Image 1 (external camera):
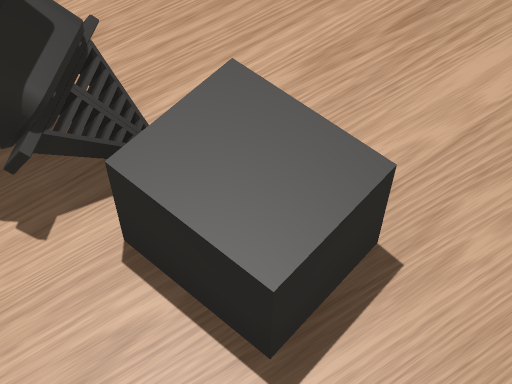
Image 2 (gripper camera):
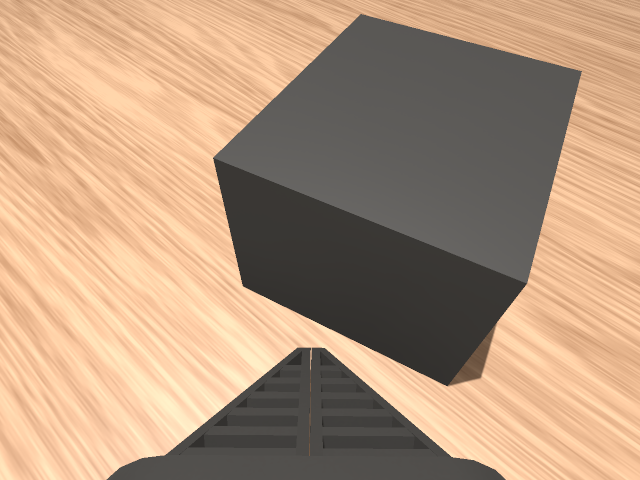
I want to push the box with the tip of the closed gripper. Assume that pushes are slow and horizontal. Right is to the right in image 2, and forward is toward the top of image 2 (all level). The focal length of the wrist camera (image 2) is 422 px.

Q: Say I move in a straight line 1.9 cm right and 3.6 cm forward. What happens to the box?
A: It slides along with almost no turn.

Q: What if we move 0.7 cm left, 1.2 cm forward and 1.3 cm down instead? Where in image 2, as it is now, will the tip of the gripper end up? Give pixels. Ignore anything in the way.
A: (291, 348)

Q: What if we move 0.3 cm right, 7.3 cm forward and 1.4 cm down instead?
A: (320, 219)

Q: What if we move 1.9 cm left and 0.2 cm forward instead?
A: (251, 359)

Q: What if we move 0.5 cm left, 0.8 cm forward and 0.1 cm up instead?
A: (295, 340)

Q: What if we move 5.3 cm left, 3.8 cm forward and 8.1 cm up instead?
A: (68, 52)
